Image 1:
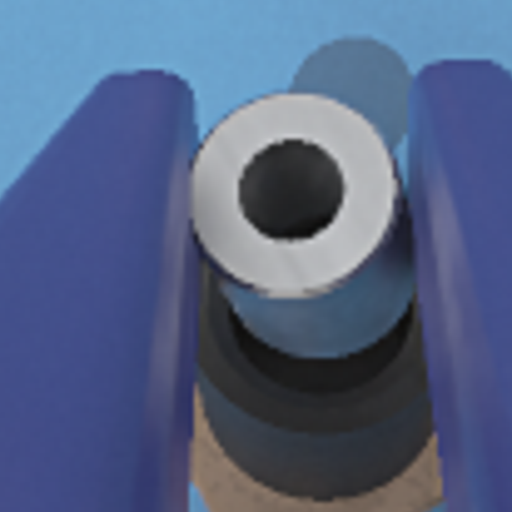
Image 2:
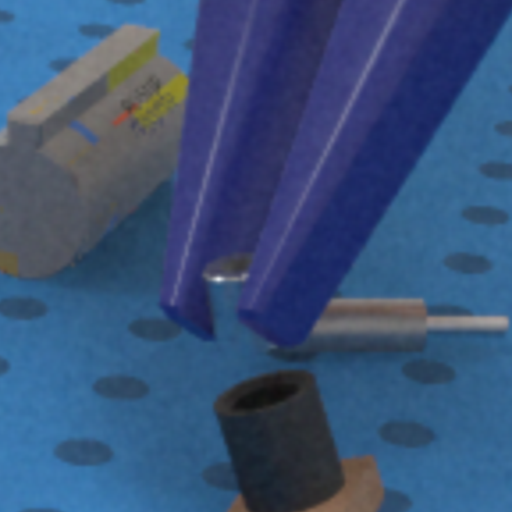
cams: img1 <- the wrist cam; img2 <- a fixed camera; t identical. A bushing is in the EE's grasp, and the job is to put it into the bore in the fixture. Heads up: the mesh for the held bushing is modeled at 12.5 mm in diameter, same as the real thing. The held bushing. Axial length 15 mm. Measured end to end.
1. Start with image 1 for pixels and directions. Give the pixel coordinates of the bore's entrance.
[320, 297]

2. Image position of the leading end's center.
[320, 261]

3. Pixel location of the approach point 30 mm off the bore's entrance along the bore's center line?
[316, 128]

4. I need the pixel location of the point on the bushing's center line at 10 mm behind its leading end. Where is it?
[301, 214]

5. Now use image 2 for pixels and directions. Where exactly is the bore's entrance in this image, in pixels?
[264, 392]

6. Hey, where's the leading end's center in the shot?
[251, 340]

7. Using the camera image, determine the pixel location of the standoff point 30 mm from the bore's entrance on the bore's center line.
[216, 237]

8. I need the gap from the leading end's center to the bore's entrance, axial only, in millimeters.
9.7

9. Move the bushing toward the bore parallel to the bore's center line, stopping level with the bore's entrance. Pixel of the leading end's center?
[266, 390]

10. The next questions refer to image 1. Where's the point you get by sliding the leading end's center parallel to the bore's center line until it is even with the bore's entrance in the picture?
[321, 307]

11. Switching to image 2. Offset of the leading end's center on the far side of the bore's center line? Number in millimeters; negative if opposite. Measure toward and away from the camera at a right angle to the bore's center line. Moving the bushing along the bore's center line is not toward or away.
+0.5

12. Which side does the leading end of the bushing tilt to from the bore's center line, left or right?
Left

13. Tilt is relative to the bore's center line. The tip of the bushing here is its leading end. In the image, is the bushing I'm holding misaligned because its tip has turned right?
No

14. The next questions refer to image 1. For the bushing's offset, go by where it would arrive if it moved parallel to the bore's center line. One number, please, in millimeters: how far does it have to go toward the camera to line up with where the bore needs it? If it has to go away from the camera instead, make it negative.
-0.7 mm
